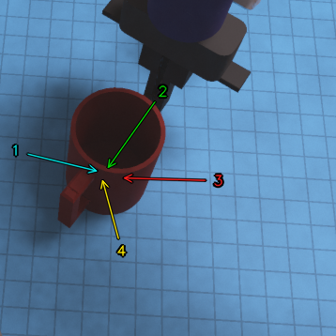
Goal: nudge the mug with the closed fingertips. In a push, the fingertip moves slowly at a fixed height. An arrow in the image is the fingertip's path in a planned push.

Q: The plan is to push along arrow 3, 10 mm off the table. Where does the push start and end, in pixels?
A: From [205, 180] to [124, 178]

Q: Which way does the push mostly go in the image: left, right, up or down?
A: left

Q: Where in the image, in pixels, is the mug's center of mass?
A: [106, 163]

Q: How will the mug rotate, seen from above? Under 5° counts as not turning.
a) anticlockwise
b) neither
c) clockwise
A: b
